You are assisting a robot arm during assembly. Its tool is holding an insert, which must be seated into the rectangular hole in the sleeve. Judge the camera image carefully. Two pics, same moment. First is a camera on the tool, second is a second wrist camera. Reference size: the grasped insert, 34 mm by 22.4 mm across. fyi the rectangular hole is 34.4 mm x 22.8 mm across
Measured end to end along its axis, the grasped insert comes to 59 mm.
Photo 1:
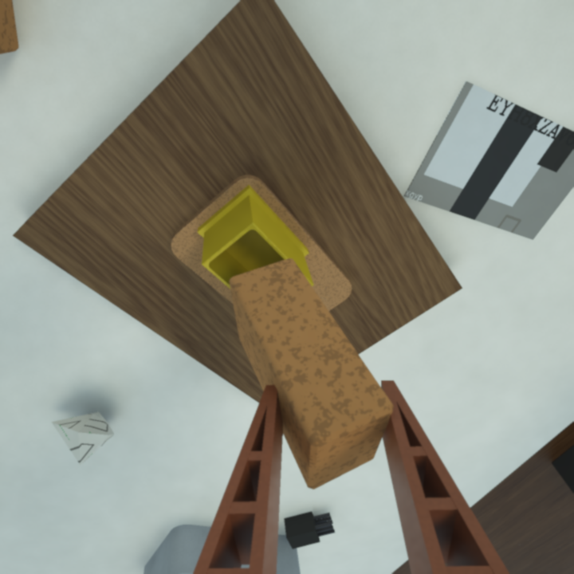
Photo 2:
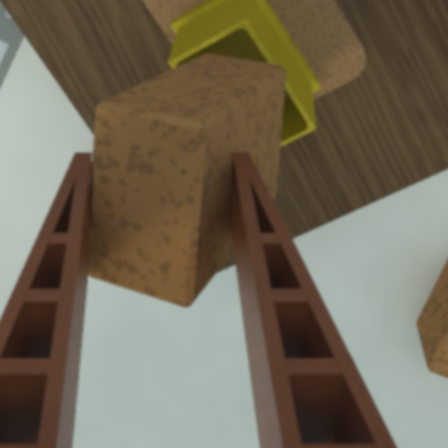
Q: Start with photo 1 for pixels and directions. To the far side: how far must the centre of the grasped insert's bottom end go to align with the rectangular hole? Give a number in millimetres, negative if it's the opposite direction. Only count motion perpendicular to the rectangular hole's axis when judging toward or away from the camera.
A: 0.0
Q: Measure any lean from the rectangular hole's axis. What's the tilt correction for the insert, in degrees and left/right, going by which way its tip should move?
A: 16° right
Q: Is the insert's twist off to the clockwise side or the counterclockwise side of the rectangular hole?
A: clockwise
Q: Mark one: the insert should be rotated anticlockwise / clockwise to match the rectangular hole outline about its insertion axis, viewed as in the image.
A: anticlockwise
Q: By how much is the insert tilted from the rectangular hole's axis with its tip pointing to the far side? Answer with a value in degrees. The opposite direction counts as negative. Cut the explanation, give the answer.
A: -13
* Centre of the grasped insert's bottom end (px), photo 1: [263, 299]
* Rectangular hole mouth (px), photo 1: [260, 275]
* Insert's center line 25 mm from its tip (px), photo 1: [294, 354]
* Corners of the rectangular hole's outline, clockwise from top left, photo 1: [206, 265], [252, 227], [309, 285], [266, 316]
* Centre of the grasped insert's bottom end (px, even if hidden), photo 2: [239, 124]
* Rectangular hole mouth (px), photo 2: [241, 96]
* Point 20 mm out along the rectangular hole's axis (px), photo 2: [238, 133]
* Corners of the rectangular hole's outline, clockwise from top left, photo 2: [173, 64], [244, 25], [310, 127], [239, 162]
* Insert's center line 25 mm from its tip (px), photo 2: [204, 152]
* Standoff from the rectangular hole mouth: 15.6 mm
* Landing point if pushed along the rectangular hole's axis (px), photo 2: [241, 96]
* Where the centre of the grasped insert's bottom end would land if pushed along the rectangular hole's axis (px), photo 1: [260, 275]
